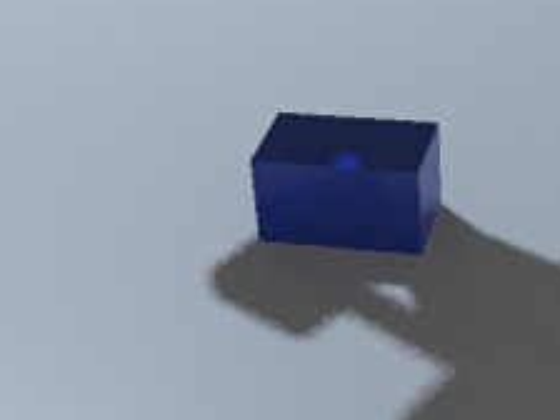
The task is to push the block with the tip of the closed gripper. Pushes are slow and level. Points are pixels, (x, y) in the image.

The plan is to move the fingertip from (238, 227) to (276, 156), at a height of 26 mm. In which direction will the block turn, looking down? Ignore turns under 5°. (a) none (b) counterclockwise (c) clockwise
c
